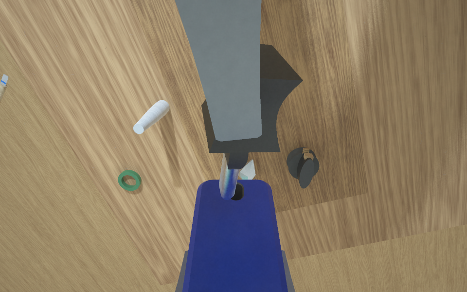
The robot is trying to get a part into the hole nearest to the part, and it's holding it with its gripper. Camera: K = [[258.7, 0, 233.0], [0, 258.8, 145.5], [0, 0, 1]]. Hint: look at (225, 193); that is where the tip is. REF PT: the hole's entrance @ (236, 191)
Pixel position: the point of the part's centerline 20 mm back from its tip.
(232, 153)
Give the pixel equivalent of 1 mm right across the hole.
2.3
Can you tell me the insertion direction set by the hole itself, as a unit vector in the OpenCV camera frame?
[0.01, 0.79, 0.61]
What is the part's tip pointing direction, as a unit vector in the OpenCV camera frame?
[-0.13, 0.78, 0.61]
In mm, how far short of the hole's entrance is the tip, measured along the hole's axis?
8.3 mm
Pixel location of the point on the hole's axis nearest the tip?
(235, 177)
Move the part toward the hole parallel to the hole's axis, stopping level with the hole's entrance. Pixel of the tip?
(226, 207)
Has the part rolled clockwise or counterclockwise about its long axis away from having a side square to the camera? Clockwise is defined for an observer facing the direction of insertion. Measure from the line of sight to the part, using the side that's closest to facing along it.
counterclockwise
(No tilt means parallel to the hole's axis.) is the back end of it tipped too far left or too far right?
right
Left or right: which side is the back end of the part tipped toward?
Right
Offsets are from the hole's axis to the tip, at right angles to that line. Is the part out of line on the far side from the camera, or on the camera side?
On the camera side, 8.6 mm.
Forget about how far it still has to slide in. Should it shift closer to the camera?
No
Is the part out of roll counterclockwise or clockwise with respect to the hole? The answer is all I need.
counterclockwise
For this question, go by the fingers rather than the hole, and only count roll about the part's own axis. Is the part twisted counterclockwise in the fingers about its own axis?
yes
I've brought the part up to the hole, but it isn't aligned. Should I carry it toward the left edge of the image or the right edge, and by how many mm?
The right edge, 4.1 mm
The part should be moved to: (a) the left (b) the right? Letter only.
b
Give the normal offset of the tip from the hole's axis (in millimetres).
9.5 mm
